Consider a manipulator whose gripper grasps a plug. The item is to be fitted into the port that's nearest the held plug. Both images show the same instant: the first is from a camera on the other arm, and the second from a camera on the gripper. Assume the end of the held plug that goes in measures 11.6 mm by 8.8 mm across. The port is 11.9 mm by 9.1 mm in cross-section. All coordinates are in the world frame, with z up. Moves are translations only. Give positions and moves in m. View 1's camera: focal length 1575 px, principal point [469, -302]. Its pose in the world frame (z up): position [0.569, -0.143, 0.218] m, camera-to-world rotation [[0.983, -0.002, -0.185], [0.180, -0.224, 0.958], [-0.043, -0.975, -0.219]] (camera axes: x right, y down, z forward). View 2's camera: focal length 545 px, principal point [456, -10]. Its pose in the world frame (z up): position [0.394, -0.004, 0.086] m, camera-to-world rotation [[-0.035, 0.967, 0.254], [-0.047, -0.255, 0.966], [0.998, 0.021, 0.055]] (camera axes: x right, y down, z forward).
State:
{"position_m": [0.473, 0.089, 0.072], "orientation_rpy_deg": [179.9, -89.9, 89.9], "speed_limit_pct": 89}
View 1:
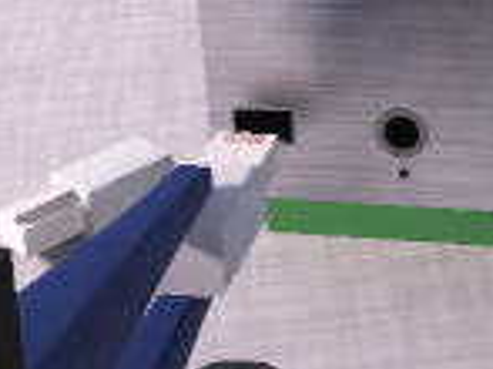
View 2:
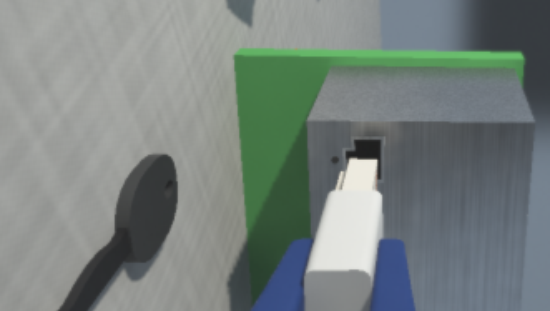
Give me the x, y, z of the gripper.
[0.473, 0.089, 0.072]
